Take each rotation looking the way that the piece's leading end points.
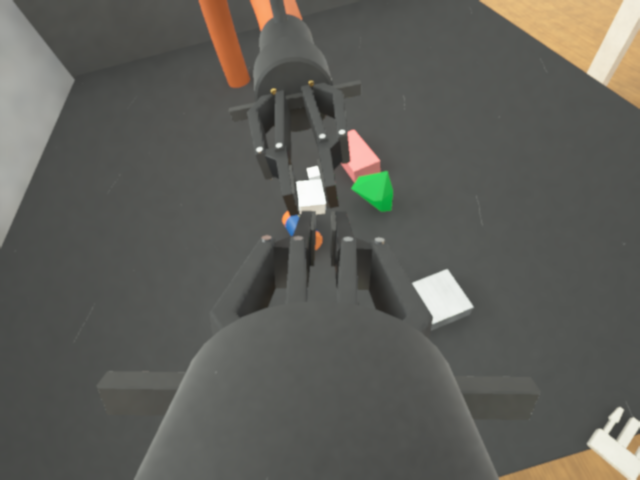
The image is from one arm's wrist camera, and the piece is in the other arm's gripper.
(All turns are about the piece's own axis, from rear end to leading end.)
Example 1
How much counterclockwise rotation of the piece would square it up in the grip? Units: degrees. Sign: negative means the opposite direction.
-9.1
